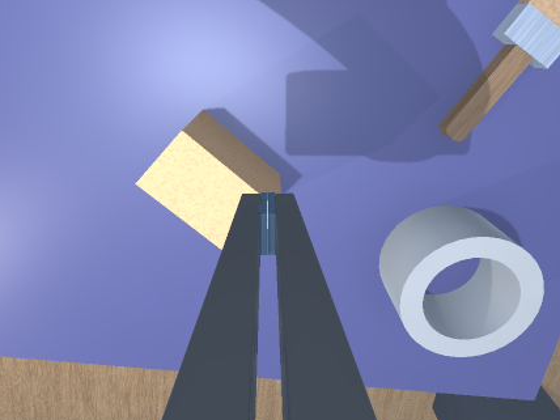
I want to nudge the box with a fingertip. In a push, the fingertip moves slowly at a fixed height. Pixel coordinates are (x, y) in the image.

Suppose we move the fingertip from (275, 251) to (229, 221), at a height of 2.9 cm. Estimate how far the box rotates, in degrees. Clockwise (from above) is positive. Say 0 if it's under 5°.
17
